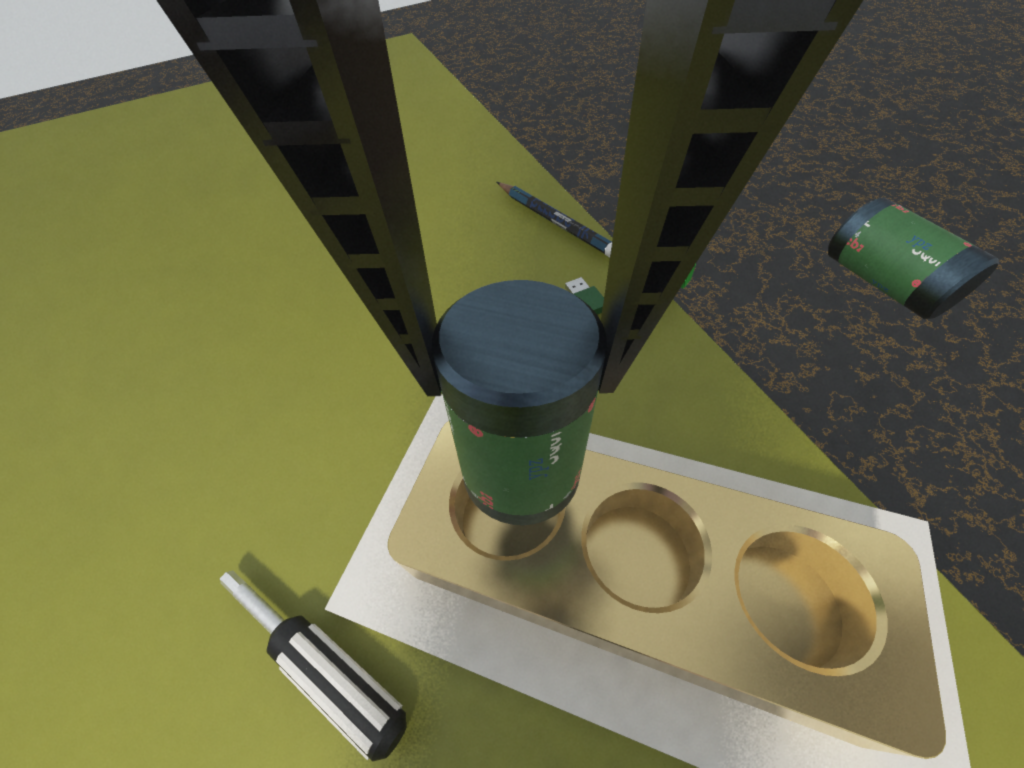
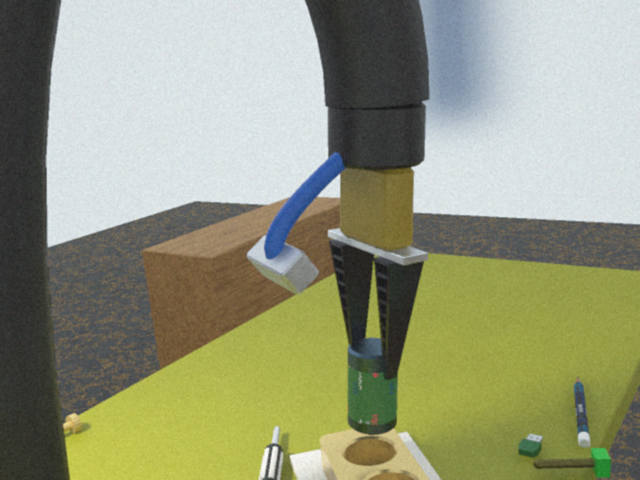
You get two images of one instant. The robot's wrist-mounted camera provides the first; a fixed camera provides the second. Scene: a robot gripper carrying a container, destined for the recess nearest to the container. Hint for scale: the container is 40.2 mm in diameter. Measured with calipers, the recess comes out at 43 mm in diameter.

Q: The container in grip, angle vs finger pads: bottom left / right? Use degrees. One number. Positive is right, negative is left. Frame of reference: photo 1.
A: 0.0

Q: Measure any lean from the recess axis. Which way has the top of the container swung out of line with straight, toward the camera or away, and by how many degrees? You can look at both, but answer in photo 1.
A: Away from the camera, 3.2°

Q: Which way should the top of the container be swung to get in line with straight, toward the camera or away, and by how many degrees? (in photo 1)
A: Toward the camera, 3.2°

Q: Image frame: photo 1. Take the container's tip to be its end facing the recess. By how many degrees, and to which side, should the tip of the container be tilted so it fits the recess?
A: 3.1° to the right

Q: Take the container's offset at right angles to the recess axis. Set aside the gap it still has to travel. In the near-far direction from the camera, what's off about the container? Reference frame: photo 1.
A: It's too near the camera.

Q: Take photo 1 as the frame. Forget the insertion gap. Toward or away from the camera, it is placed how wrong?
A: Too much toward the camera

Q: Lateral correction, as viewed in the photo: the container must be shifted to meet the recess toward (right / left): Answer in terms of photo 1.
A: Left

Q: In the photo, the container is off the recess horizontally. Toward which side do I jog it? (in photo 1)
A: The left side
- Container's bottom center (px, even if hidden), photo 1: [521, 470]
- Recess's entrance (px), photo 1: [507, 499]
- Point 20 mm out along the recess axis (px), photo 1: [502, 479]
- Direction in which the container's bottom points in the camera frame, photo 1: [0.03, 0.62, 0.78]
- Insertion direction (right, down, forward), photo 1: [0.07, 0.57, 0.82]
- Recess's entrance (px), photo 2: [369, 450]
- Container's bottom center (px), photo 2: [372, 423]
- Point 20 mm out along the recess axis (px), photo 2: [367, 428]
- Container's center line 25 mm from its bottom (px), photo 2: [372, 395]
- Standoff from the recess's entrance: 27.8 mm
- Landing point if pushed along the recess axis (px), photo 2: [374, 453]
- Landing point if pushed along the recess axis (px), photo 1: [525, 499]

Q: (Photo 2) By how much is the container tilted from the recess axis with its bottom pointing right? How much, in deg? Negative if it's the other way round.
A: -4.5

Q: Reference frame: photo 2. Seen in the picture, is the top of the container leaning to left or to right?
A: right

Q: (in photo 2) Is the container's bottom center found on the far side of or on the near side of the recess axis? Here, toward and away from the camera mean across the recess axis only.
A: Near side
